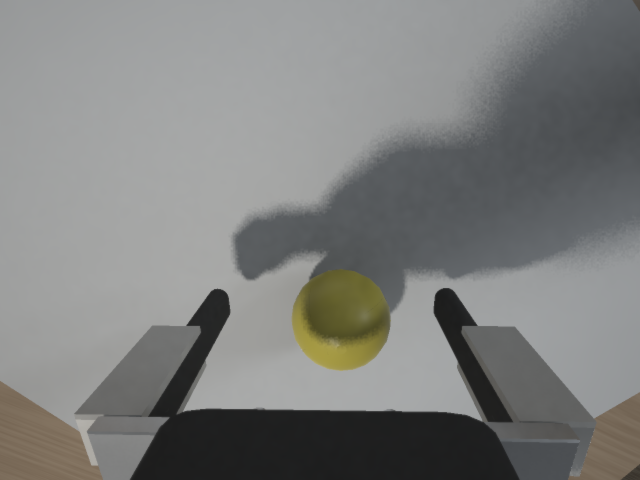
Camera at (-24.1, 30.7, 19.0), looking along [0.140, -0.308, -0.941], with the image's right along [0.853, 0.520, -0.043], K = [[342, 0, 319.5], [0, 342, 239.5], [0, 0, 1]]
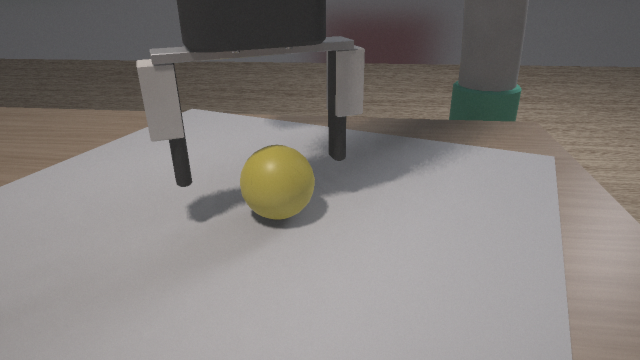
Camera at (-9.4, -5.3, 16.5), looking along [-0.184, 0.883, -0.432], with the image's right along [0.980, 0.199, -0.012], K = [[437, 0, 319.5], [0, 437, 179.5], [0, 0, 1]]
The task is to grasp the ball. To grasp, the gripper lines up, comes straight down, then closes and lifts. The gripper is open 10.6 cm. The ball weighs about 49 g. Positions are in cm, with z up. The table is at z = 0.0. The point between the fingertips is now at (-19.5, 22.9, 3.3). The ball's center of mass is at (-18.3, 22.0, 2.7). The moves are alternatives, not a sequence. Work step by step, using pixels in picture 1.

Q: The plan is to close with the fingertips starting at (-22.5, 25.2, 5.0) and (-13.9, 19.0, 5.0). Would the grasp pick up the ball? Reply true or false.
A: Open fingertips: (298, 251) and (380, 422)
Their height above the table: 5.0 cm
Way in: clear.
The fingers overlap it by 0.4 cm from their tips.
They meet a corner or a slope.
That's too steep for friction to hold.
Answer: false

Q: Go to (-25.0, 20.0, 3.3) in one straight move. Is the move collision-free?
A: Path of the gripper's tip: (330, 302) to (212, 293)
Height above the table: 3.3 cm to 3.3 cm
After 2.5 cm, a finger hits the ball at (385, 309).
Answer: No

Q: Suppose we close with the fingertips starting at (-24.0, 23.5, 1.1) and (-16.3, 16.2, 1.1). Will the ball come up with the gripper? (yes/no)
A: Open fingertips: (268, 235) and (317, 383)
Their height above the table: 1.1 cm
Way in: clear.
The fingers overlap it by 3.4 cm from their tips.
They meet a corner or a slope.
That's too steep for friction to hold.
Answer: no
